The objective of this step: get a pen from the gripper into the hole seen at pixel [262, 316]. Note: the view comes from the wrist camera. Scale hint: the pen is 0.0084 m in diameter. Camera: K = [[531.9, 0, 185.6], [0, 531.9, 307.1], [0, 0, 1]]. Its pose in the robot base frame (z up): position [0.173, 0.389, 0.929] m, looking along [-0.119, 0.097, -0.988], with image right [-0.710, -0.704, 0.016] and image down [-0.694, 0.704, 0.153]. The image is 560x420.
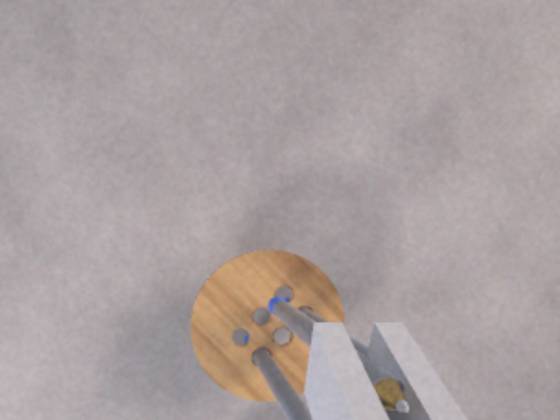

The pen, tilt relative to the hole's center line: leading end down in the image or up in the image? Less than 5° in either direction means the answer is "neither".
neither
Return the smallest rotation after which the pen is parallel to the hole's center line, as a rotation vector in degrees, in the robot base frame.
[0, 0, 0]
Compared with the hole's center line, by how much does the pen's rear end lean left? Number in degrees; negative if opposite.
0
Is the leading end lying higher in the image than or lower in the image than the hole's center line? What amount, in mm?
6.8 mm higher
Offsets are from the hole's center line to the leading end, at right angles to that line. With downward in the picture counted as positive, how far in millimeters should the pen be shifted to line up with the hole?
+6.8 mm
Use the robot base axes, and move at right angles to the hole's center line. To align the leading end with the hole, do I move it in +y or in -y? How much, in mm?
8.6 mm +y
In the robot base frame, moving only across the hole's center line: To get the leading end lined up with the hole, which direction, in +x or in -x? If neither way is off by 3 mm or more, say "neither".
neither
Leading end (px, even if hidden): x=276, y=305
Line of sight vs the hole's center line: 13°
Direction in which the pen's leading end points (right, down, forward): [-0.02, -0.15, 0.99]
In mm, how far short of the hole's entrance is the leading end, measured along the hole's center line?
Unclear from nearly end-on: roughly 1 to 29 mm. A side view would help.
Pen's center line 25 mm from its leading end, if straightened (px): x=286, y=313
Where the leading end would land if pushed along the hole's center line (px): x=273, y=302
